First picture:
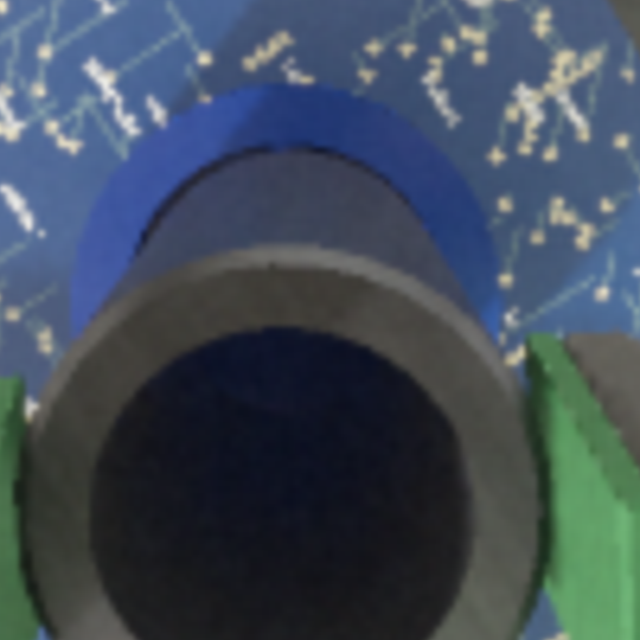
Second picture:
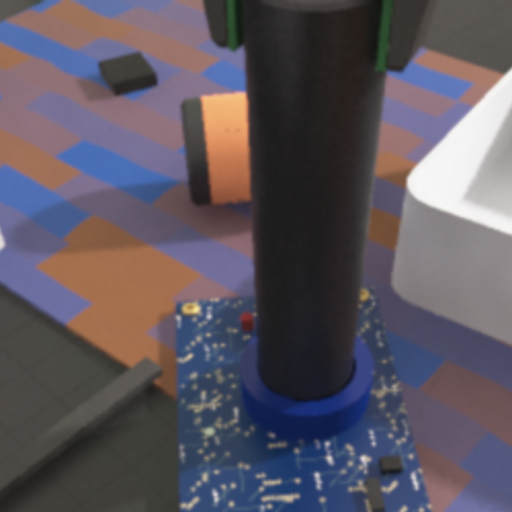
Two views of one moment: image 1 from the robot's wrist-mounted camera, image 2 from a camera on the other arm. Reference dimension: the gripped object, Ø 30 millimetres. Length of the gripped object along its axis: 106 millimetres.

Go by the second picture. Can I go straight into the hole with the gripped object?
Yes. It's lined up and straight, so push it straight in.
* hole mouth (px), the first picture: [284, 303]
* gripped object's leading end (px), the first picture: [290, 304]
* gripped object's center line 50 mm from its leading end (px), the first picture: [287, 376]
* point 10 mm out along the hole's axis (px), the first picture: [283, 315]
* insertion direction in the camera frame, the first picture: [0.09, -0.20, 0.98]
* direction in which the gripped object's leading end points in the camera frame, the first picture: [0.09, -0.20, 0.98]
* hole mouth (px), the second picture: [306, 364]
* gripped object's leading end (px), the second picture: [304, 363]
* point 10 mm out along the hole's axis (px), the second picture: [307, 341]
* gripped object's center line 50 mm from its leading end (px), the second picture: [310, 226]
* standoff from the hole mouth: 0.2 mm
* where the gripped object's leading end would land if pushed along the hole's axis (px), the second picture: [304, 363]
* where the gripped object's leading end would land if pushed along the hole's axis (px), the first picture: [290, 304]
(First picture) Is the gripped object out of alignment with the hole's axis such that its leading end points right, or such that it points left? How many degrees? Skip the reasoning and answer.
0°
